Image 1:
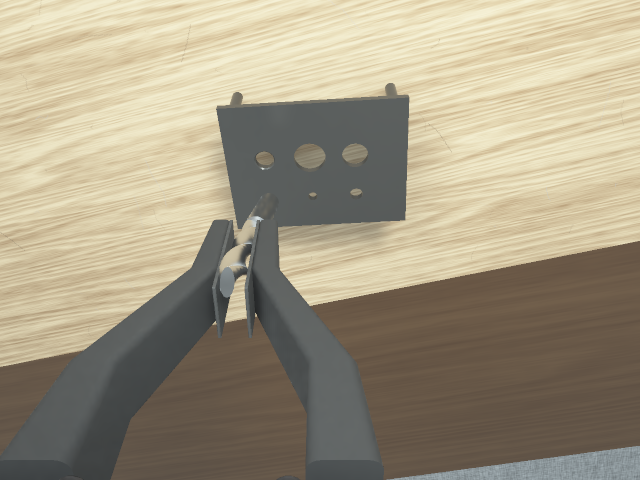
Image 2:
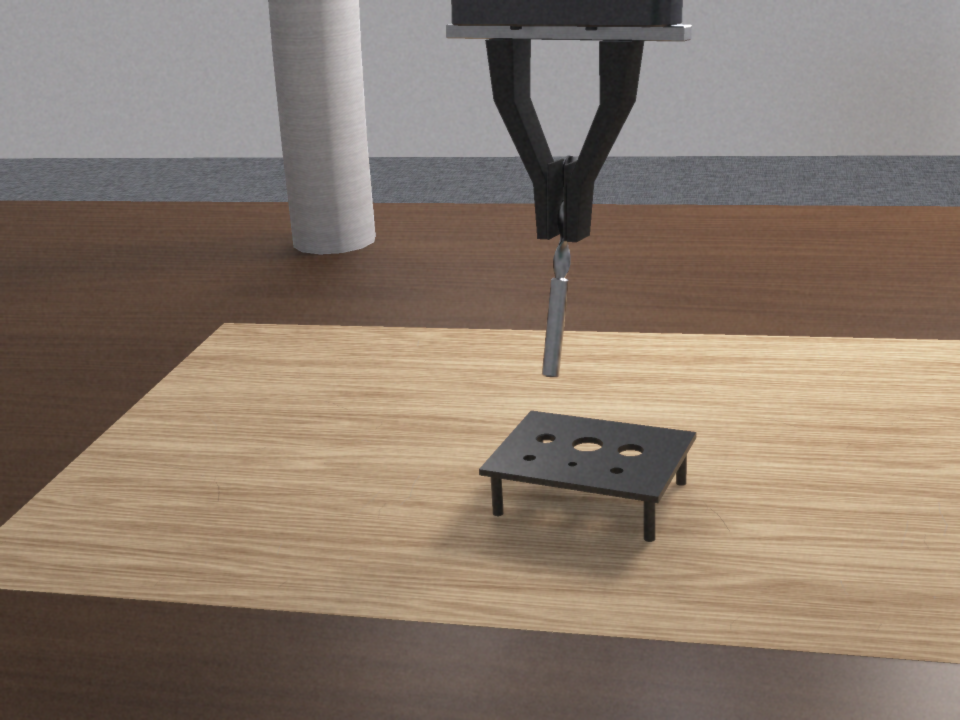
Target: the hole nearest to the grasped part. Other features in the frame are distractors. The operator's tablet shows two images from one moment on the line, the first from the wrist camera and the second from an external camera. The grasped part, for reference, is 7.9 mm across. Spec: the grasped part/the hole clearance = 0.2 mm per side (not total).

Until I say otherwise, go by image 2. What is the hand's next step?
Tilt the grasped part's rear end 8° to the left and 20° toward the viewer, pivoting on its leading end. Move the grasped part 3.2 mm to the left and 3.1 mm away from the viewer. Then guide it straight in.
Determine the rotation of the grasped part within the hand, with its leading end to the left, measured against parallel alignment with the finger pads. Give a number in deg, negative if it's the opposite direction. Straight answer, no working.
-1
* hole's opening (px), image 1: x=264, y=160
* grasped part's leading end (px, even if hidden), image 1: x=269, y=202
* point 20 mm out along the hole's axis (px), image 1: x=261, y=183
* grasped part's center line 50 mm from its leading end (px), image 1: x=253, y=233
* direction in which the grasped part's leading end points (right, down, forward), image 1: [0.02, -0.26, 0.97]
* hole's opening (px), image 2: x=545, y=438
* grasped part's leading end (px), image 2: x=550, y=376
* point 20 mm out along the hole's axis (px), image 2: x=544, y=398
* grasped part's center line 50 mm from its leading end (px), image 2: x=561, y=265
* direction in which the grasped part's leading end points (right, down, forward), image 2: [-0.10, 0.99, 0.05]
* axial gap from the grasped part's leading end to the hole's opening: 32.0 mm
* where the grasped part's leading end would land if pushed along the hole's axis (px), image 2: x=552, y=440
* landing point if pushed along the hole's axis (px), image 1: x=274, y=163
